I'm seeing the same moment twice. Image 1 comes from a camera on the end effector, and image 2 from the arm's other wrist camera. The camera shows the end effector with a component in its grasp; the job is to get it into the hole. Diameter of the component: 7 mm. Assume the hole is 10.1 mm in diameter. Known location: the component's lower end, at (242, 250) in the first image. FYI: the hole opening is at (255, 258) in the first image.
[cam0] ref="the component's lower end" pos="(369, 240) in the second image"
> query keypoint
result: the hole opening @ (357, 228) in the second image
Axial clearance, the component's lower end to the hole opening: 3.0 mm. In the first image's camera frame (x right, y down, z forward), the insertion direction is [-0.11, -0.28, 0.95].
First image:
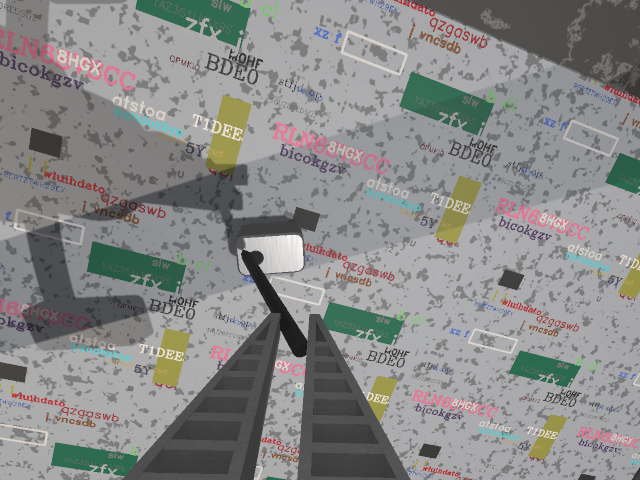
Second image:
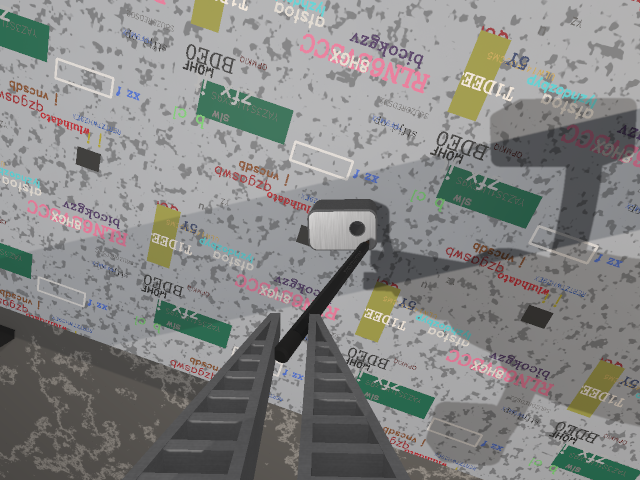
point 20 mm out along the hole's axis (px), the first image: (254, 267)
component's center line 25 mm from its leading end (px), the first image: (248, 260)
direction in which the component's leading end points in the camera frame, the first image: [-0.34, -0.24, 0.91]
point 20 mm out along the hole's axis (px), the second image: (356, 237)
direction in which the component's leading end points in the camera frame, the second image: [0.35, -0.31, 0.88]
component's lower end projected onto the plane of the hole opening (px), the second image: (369, 239)
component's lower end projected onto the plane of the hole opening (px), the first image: (243, 248)
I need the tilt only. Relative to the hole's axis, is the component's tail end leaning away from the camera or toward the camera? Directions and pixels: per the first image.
toward
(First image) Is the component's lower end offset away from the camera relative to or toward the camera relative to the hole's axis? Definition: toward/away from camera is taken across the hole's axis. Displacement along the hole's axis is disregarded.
toward
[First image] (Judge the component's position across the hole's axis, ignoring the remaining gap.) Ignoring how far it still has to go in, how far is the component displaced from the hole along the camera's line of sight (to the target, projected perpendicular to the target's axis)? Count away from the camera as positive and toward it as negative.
-4.9 mm
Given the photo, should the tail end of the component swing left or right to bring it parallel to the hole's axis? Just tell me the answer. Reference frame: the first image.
left
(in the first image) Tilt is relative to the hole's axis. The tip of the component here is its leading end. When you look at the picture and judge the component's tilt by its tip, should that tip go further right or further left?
The tip should go further right.
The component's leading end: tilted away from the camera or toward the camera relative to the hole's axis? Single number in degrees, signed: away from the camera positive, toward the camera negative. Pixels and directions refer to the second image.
-2
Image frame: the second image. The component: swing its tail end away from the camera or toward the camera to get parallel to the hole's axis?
toward
